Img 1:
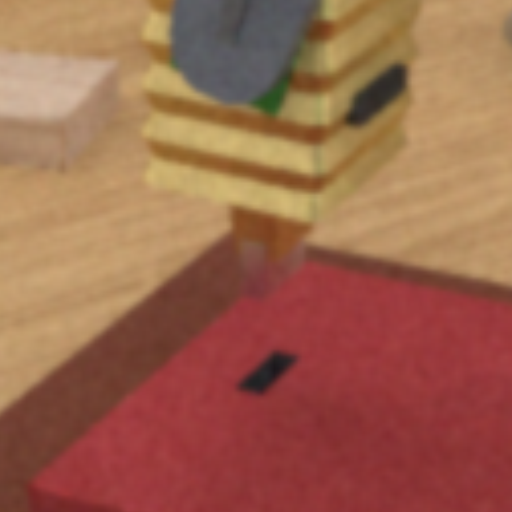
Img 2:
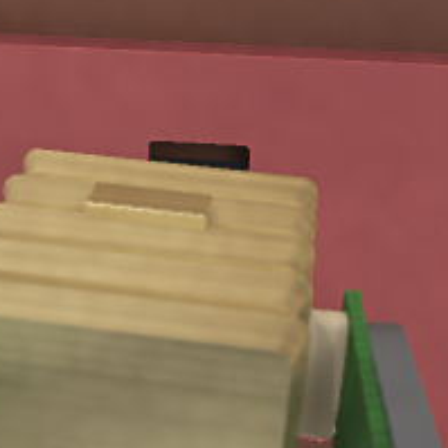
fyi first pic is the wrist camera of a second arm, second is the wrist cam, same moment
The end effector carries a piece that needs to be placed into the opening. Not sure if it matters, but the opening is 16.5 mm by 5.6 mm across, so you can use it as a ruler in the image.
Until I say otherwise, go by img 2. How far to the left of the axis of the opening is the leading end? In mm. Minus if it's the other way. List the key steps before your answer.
Leading end at (187, 203), opening at (198, 158)
Gap along the axis ≈ 17.2 mm
Pushed straight in, it lands at (198, 158)
Its miss has a component of 0.7 px left
Scale that way ≈ 6.18 px/mm
Offset = 0.7 / 6.18 = 0.1 mm
Final answer: 0.1
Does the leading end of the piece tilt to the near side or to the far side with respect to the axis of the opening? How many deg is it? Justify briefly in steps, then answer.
Leading end at (187, 203)
50 mm back along its center line: (113, 426)
If it were straight, that would be at (138, 421)
The difference has a component of 11.3 px to the far side
At about 8.19 px/mm, that's 11.3 / 8.19 = 1.4 mm
Its rear end leans asin(1.4 / 50) = 2° that way, so its leading end points to the near side
Final answer: near side, 2°
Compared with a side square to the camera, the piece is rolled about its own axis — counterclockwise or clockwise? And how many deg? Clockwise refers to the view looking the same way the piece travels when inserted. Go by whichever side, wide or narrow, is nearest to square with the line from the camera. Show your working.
Across its leading end, its midline runs from (138, 197) to (238, 208)
Square to the camera, that would run from (140, 187) to (236, 219)
So it's rolled about 13° counterclockwise
Final answer: counterclockwise, 13°
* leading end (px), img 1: (272, 281)
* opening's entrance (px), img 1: (268, 372)
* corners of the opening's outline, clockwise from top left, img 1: (233, 388), (273, 350), (302, 356), (262, 395)
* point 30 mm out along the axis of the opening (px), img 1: (276, 207)
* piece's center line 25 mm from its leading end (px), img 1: (279, 137)
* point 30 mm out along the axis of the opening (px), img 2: (179, 244)
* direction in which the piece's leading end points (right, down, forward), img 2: [0.15, -0.41, 0.90]
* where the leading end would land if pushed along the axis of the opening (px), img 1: (267, 372)
